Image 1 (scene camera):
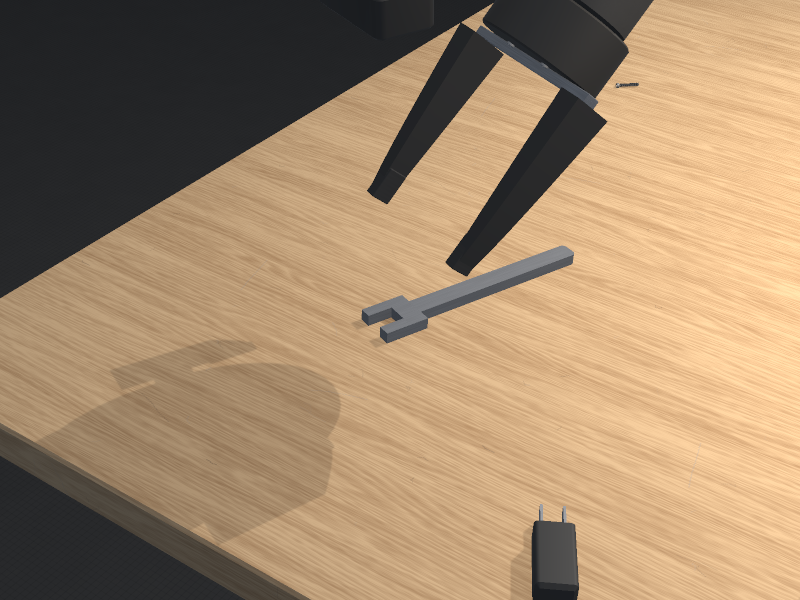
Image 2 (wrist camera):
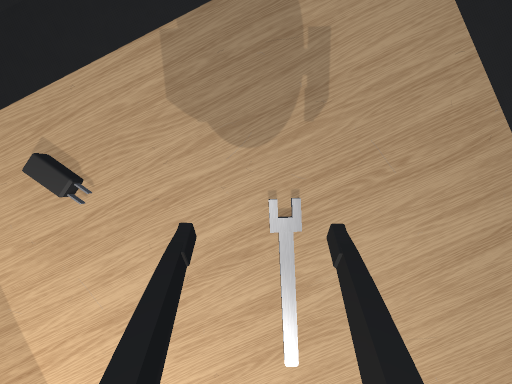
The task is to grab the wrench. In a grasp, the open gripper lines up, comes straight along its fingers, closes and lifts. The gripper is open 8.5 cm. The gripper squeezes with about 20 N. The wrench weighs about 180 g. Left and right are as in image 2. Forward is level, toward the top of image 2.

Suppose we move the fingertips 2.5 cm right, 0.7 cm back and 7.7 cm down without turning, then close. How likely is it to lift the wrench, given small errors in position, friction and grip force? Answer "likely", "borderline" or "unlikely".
likely

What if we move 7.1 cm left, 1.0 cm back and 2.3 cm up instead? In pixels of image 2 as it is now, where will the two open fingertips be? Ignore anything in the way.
[55, 256] and [209, 257]

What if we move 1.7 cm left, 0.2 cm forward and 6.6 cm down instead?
[197, 212] and [288, 213]

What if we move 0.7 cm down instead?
[198, 227] and [325, 228]

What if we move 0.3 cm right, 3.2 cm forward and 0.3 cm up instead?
[197, 180] and [334, 180]

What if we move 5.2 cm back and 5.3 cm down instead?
[213, 275] and [309, 276]

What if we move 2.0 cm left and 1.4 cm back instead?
[163, 250] and [295, 252]

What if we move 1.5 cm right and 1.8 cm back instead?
[218, 256] and [351, 258]
